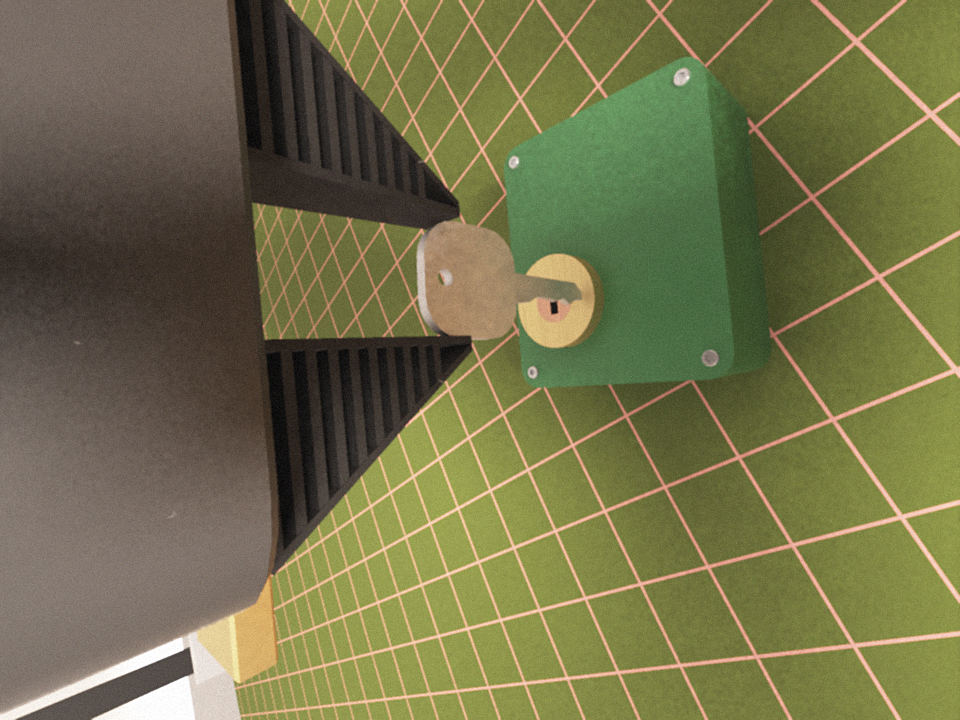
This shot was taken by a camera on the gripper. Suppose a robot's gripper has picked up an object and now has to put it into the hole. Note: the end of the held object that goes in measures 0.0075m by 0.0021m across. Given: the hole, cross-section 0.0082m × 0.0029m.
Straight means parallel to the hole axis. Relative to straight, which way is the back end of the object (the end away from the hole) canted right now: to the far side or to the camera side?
Far side
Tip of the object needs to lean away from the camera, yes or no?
Yes
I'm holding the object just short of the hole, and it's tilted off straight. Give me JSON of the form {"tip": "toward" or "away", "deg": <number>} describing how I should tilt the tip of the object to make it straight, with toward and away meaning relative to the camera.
{"tip": "away", "deg": 6}
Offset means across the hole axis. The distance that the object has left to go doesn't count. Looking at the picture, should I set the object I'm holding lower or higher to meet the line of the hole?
lower
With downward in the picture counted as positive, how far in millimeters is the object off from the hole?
-2.0 mm
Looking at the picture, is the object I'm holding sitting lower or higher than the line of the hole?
higher
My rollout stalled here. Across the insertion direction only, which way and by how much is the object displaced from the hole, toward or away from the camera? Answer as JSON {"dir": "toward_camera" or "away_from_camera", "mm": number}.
{"dir": "toward_camera", "mm": 10.4}
